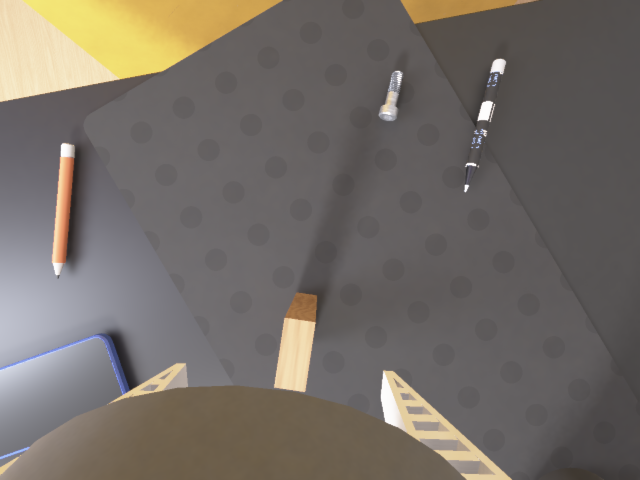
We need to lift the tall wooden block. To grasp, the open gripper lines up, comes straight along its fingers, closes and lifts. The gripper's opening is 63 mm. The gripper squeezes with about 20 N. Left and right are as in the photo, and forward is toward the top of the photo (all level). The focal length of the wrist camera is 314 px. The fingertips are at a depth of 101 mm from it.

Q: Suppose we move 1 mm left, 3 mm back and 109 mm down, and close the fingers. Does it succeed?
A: Yes
